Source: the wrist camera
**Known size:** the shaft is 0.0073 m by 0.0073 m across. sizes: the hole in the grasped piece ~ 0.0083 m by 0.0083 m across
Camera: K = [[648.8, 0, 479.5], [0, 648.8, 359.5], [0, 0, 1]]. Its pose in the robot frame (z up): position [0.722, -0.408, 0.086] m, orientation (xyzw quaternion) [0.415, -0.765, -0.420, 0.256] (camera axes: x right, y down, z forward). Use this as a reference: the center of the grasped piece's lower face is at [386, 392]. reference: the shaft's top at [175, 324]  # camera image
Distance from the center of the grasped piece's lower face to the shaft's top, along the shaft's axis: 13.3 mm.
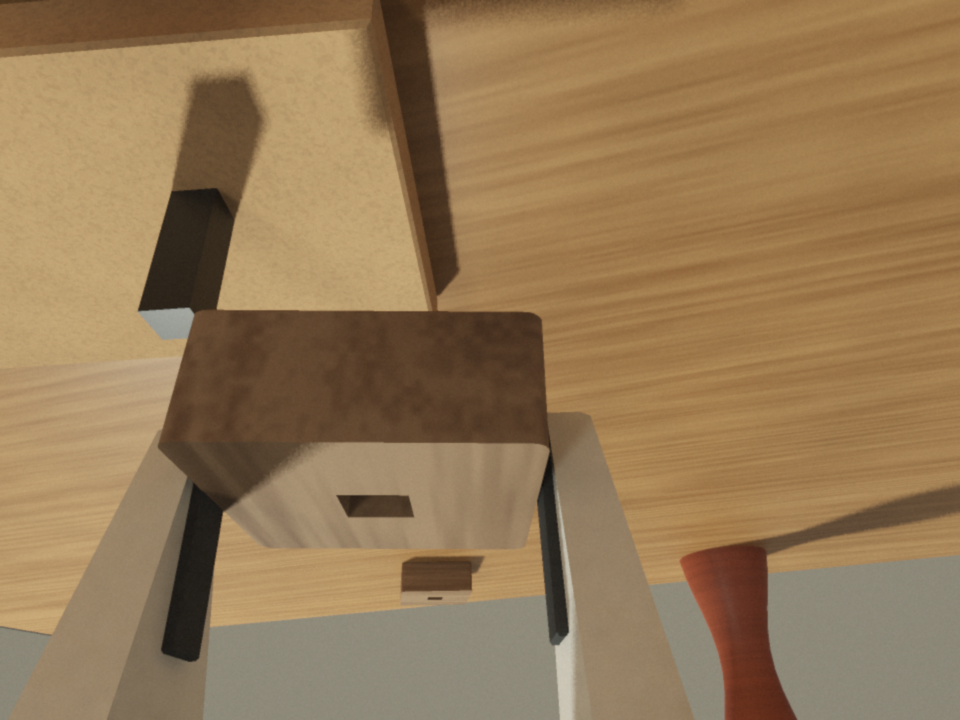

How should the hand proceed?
Tilt the grasped piece's tail end 2.4 deg to the right, pivoting on its leading end. Turn it 3.8 deg anticlockwise, as seen from its tail end. Move the grasped piece 28.7 mm to the left and 11.5 mm away from the viewer. Then push it straight on.
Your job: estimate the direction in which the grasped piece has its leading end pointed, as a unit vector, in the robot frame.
[-0.02, -0.04, -1.00]
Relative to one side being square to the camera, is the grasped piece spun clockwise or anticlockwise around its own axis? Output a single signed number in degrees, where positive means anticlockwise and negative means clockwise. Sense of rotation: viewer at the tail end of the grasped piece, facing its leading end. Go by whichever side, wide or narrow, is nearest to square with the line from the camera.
8.8
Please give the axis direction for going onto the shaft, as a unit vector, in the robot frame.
[0.00, 0.00, -1.00]
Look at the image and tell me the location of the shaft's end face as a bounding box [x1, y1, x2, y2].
[137, 307, 211, 340]
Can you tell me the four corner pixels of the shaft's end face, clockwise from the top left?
[137, 311], [189, 307], [211, 336], [162, 340]
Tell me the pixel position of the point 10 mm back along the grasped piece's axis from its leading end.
[380, 463]
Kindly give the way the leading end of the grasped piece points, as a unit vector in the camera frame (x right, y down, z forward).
[0.00, -0.86, 0.52]
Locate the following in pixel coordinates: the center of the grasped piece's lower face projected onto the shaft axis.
[155, 407]
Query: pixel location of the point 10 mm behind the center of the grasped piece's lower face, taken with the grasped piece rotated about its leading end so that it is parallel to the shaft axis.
[384, 463]
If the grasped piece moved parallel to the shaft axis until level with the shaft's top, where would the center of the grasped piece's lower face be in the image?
[389, 310]
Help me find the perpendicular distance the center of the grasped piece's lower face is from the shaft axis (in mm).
31.0 mm
